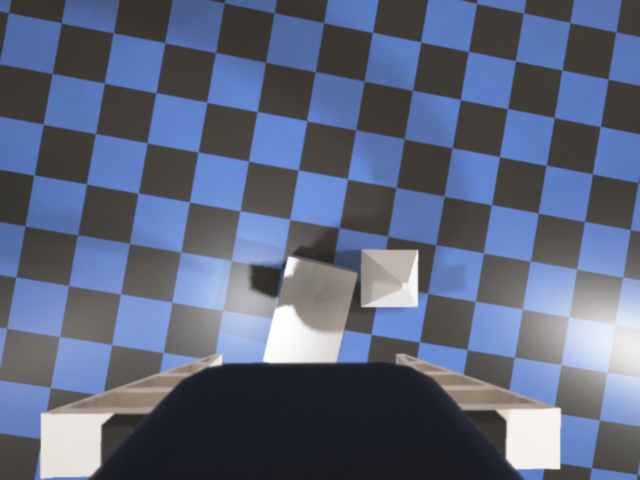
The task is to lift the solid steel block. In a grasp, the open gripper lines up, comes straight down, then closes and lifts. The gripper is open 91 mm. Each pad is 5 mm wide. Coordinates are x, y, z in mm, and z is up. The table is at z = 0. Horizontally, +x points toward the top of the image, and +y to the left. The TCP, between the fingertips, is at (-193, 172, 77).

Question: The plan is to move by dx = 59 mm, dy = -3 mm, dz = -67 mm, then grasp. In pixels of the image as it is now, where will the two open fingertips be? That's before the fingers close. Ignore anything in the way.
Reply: (254, 244) and (372, 245)

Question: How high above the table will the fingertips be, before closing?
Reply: 10 mm

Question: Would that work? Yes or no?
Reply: No
